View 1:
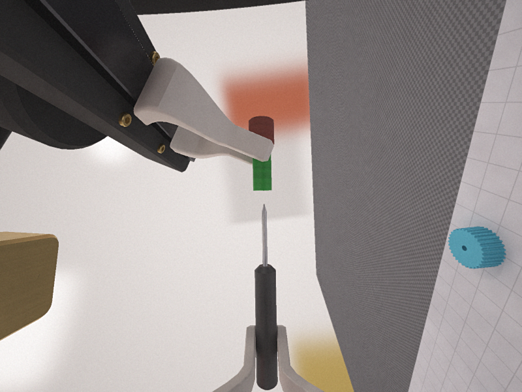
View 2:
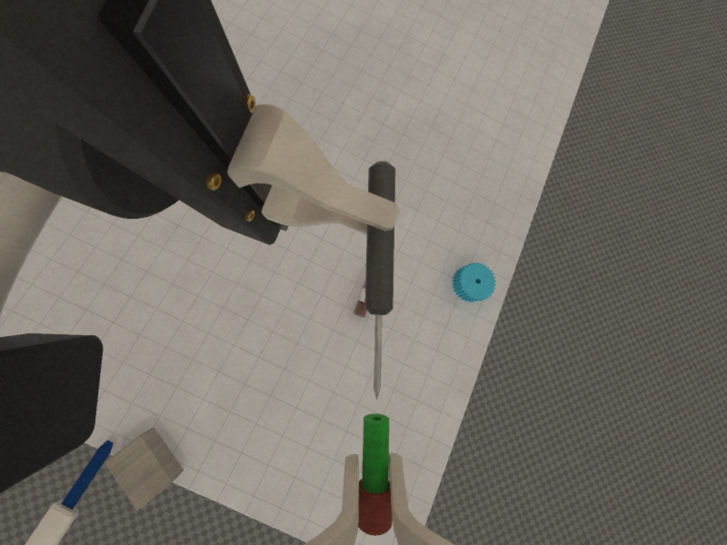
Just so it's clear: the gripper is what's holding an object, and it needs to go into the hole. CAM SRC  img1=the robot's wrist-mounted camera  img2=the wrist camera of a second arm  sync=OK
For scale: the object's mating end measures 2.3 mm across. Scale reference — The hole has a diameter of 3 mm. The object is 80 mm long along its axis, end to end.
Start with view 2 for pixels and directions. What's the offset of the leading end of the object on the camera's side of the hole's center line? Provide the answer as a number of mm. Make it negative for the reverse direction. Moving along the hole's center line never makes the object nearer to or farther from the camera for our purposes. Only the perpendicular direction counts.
-0.6
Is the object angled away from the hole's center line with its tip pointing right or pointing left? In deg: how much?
0 degrees
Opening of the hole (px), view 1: x=262, y=190
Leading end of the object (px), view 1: x=264, y=203
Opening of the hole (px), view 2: x=376, y=418
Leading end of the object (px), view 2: x=376, y=398
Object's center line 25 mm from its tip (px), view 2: x=378, y=322
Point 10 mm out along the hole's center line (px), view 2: x=377, y=387
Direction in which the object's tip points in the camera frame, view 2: [-0.03, 1.00, -0.09]
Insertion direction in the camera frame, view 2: [-0.03, 1.00, -0.09]
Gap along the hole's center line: 6.1 mm
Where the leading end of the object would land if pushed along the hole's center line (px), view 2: x=376, y=417
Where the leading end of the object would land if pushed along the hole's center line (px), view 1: x=263, y=190
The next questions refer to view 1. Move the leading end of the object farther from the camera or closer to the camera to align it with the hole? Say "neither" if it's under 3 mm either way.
neither
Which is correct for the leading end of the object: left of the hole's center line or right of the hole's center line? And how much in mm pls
0.6 mm right
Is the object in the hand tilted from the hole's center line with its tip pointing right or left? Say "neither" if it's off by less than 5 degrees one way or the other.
neither
